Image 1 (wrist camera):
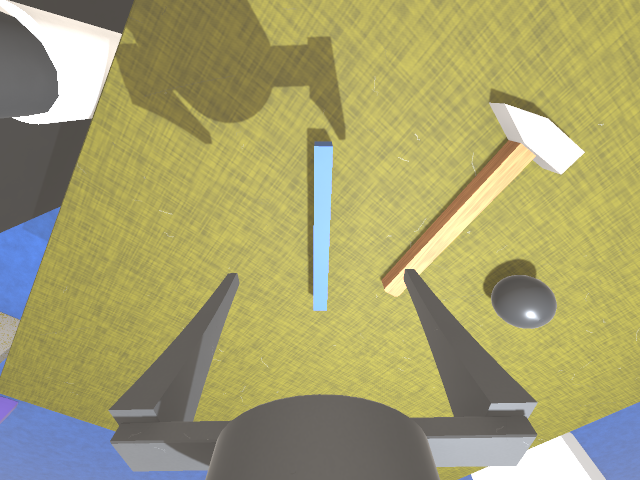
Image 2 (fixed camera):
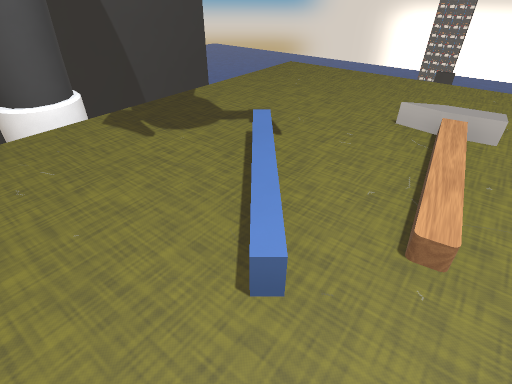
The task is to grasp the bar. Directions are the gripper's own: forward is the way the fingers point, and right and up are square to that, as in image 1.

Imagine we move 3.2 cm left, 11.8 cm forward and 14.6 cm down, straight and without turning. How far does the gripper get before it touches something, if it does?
All the way

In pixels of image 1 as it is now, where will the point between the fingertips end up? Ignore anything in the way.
[298, 314]
